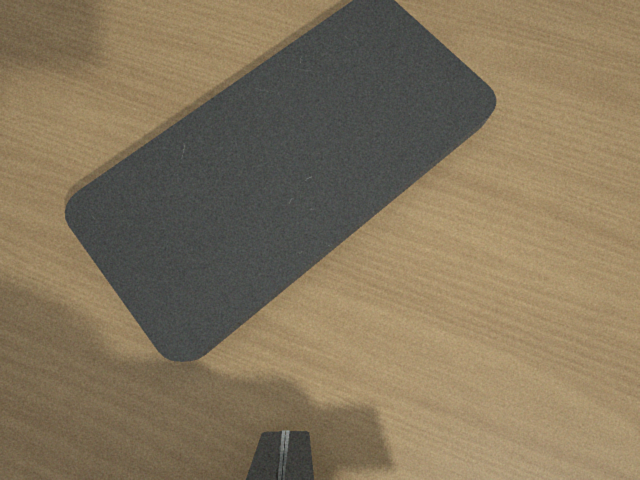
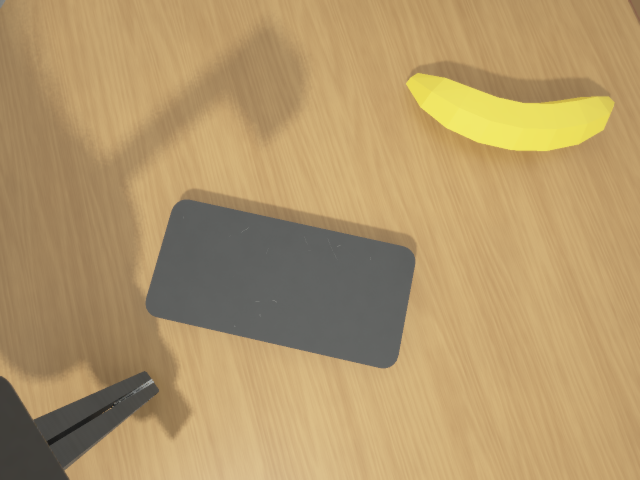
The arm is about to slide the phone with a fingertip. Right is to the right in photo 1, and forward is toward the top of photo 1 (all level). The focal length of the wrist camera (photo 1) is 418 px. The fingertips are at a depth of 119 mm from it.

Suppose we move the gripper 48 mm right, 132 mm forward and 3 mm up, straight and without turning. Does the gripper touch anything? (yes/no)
yes

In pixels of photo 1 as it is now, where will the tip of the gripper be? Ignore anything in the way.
(425, 41)

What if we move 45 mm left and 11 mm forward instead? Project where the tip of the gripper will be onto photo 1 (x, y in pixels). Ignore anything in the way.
(133, 395)

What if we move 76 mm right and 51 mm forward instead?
(527, 262)
